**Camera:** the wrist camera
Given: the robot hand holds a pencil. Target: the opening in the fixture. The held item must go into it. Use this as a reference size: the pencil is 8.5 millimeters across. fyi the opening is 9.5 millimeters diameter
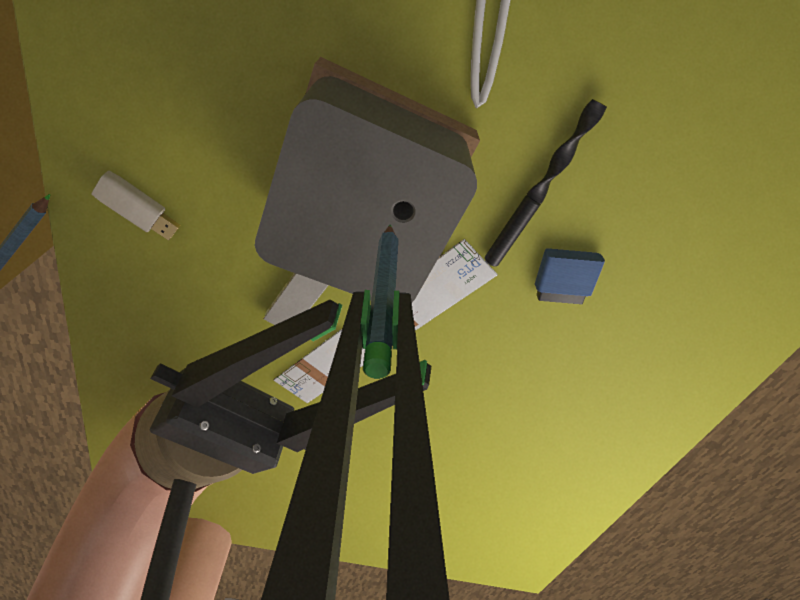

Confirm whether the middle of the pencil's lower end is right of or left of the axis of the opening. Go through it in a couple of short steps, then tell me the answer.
Leading end at (390, 225), opening at (403, 211)
Gap along the axis ≈ 8.9 mm
Pushed straight in, it lands at (390, 216)
Its miss has a component of 11.9 px left
Scale that way ≈ 2.17 px/mm
Offset = 11.9 / 2.17 = 5.5 mm
Final answer: Left
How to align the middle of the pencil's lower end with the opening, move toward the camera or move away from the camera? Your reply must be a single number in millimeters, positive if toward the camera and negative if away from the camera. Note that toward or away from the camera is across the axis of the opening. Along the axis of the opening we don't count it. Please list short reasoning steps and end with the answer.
Leading end at (390, 225), opening at (403, 211)
Gap along the axis ≈ 8.9 mm
Pushed straight in, it lands at (390, 216)
Its miss has a component of 5.5 px away from the camera
Scale that way ≈ 1.97 px/mm
Offset = 5.5 / 1.97 = 2.8 mm
Final answer: 2.8
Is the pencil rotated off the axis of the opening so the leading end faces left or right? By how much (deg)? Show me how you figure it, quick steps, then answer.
Leading end at (390, 225)
50 mm back along its center line: (384, 289)
If it were straight, that would be at (384, 289)
The difference has a component of 0.0 px left
At about 2.75 px/mm, that's 0.0 / 2.75 = 0.0 mm
Its back end leans asin(0.0 / 50) = 0° that way
Final answer: 0 degrees
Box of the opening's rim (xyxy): [392, 202, 413, 220]
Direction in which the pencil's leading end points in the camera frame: [0.03, -0.59, 0.81]
